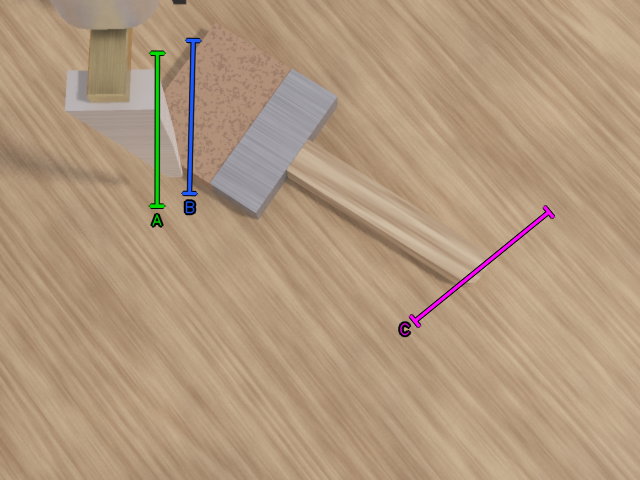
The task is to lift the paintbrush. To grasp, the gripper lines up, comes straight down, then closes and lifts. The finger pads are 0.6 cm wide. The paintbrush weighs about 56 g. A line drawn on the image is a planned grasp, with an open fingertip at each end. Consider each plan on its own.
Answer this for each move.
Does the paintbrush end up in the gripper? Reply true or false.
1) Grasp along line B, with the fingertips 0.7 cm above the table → false
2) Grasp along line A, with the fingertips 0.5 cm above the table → false
